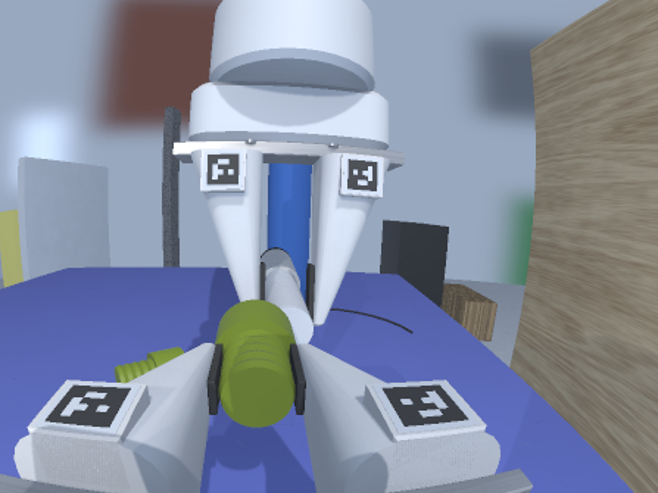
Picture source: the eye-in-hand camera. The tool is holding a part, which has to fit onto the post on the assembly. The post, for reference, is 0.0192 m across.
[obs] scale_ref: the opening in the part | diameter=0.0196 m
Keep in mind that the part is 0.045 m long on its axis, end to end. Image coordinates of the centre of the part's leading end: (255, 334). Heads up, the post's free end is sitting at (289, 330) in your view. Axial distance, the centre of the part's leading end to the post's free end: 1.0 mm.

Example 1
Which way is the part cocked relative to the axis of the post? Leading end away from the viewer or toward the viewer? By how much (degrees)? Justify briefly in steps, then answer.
Leading end at (255, 334)
30 mm back along its center line: (256, 372)
If it were straight, that would be at (254, 372)
The difference has a component of 0.6 px away from the viewer
At about 2.72 px/mm, that's 0.6 / 2.72 = 0.2 mm
Its back end leans asin(0.2 / 30) = 0° that way
Final answer: 0°
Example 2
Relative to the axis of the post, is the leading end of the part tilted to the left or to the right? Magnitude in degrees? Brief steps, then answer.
Leading end at (255, 334)
30 mm back along its center line: (256, 372)
If it were straight, that would be at (254, 372)
The difference has a component of 1.5 px to the right
At about 3.11 px/mm, that's 1.5 / 3.11 = 0.5 mm
Its back end leans asin(0.5 / 30) = 1° that way, so its leading end points to the left
Final answer: left, 1°
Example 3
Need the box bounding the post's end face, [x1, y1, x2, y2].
[265, 307, 313, 351]
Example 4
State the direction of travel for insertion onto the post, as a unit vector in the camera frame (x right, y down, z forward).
[-0.08, -0.36, 0.93]
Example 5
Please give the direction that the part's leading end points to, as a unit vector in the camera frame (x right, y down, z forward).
[-0.10, -0.36, 0.93]
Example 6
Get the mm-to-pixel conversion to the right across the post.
2.5
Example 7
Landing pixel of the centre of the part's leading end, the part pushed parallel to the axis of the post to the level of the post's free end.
(255, 333)
